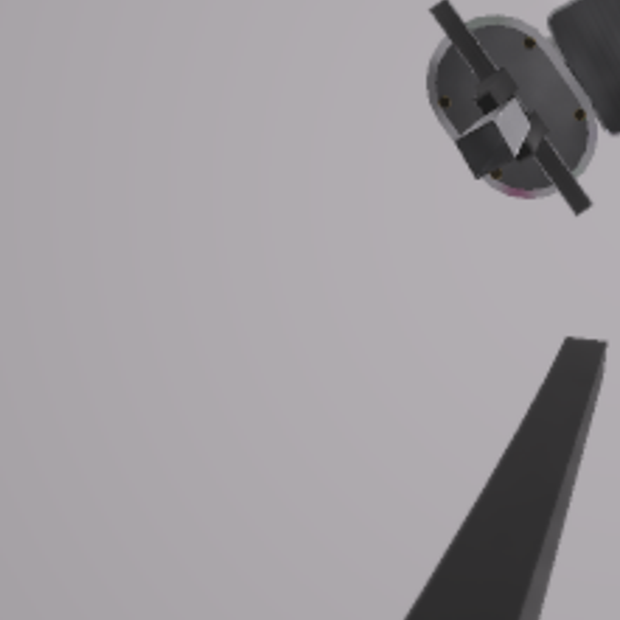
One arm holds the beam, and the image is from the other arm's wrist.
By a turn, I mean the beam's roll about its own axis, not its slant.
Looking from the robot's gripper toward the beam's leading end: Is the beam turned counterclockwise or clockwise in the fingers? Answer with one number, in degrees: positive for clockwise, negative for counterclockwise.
-6
